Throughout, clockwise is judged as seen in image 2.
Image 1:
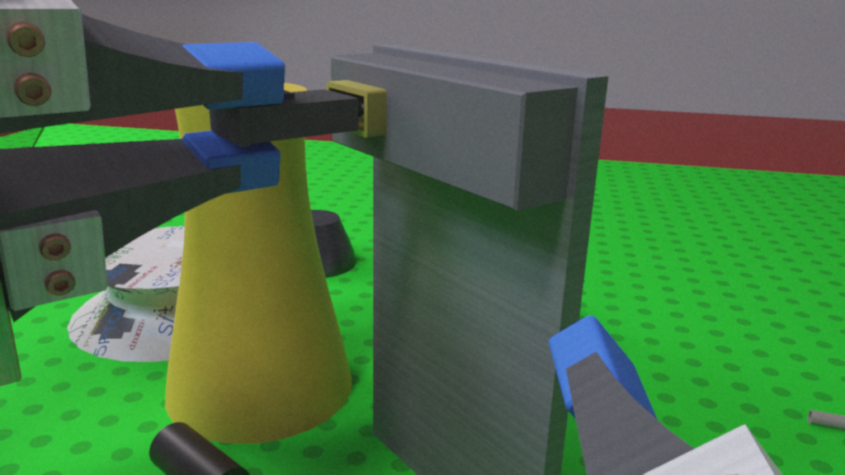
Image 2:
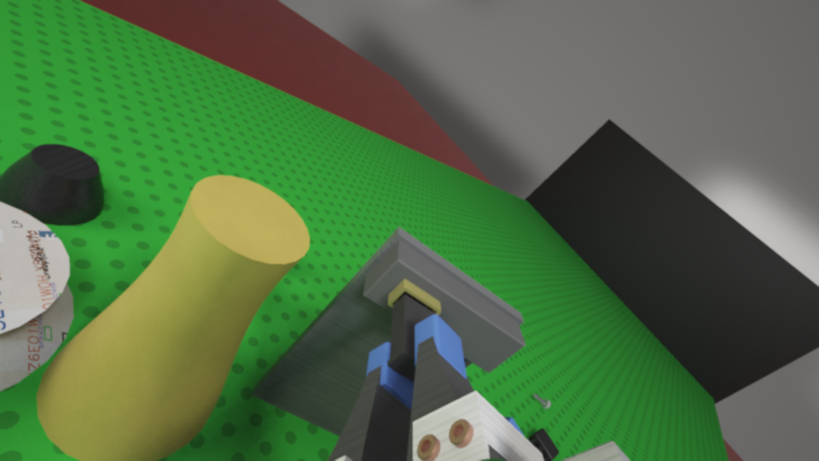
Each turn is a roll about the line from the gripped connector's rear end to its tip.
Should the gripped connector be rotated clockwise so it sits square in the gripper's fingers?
Yes

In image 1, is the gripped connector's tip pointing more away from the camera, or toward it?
Away
